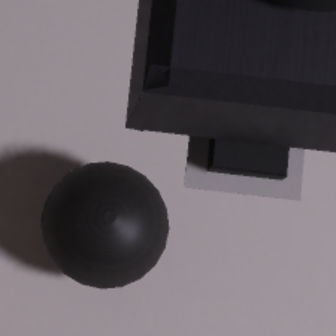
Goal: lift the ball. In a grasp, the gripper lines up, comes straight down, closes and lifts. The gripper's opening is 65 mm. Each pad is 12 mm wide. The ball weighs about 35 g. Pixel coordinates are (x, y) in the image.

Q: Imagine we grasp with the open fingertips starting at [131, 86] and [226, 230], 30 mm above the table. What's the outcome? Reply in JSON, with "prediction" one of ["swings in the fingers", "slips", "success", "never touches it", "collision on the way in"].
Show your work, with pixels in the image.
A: Way in: clear.
Between the pads: nothing. They close 8 mm to the side of it.
Answer: {"prediction": "never touches it"}
